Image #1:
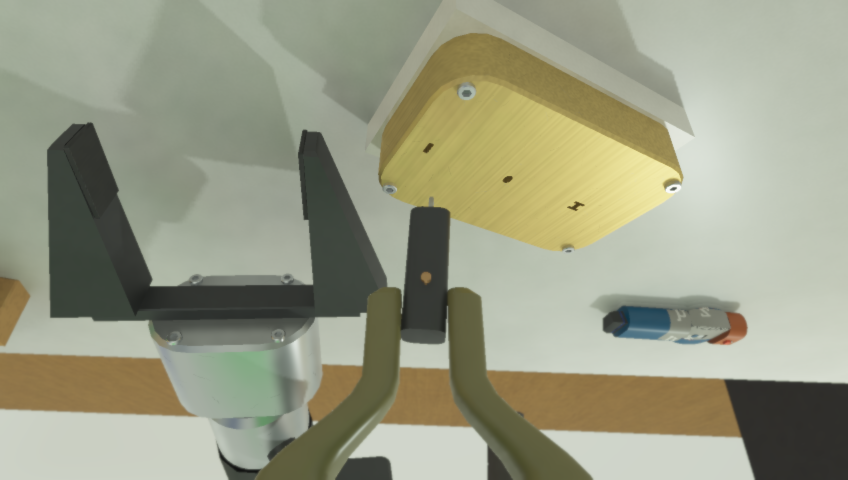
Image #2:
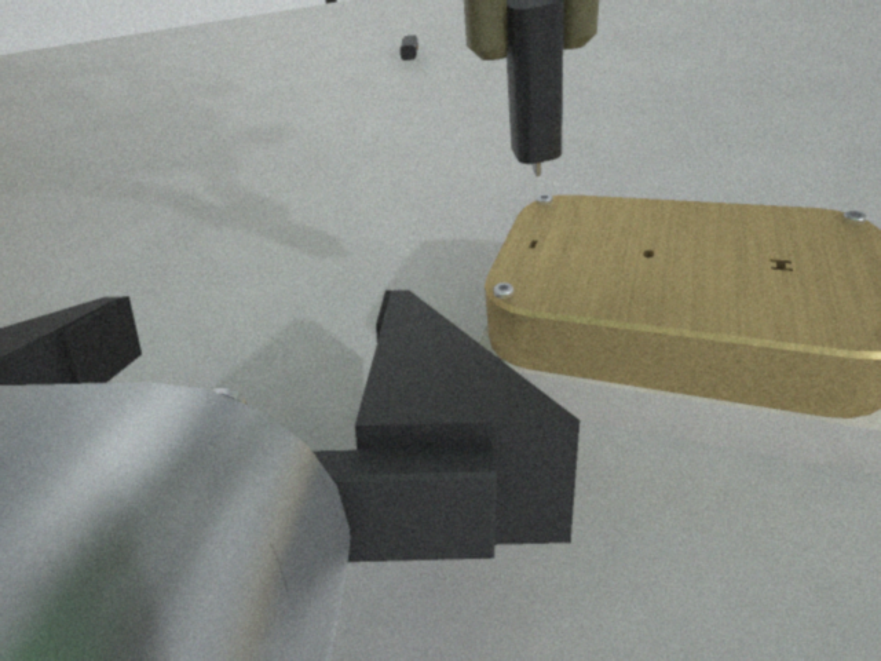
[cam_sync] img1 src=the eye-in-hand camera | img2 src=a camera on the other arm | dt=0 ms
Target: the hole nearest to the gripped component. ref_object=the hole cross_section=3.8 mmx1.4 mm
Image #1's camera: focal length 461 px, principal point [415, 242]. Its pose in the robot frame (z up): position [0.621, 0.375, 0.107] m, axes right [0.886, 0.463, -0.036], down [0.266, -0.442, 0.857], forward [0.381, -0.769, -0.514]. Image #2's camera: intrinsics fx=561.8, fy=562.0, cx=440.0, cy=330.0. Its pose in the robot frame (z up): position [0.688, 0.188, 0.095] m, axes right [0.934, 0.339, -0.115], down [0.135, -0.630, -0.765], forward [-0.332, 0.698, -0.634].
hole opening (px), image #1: [428, 148]
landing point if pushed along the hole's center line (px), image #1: [432, 146]
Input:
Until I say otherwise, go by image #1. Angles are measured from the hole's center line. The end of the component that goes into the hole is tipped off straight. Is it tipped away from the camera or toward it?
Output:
toward
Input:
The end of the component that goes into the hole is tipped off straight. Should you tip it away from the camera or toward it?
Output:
away
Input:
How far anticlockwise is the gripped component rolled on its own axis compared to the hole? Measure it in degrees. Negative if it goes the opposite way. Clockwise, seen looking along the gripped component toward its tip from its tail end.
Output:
29
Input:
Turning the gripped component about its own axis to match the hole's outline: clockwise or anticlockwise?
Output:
clockwise
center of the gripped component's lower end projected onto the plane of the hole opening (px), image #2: [537, 241]
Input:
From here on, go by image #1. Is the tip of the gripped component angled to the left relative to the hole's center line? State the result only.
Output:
no
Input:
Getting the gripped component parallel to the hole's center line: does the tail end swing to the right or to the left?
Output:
right
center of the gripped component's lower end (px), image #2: [536, 173]
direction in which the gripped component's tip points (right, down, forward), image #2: [0.14, 0.72, 0.68]
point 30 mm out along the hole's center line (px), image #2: [531, 110]
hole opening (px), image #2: [533, 244]
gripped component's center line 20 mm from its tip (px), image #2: [534, 75]
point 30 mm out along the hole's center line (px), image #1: [425, 250]
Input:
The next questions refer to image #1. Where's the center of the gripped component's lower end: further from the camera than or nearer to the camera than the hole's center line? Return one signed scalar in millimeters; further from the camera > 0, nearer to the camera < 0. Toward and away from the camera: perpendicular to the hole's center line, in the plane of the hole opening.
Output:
-0.6
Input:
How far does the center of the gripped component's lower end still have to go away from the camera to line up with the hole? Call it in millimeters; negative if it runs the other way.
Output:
0.6
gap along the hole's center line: 16.6 mm
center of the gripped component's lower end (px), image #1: [431, 199]
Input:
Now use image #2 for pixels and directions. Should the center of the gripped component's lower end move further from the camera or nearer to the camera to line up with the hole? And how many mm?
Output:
0.9 mm nearer
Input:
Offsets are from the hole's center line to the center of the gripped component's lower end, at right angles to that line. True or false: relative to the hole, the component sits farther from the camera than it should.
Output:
True
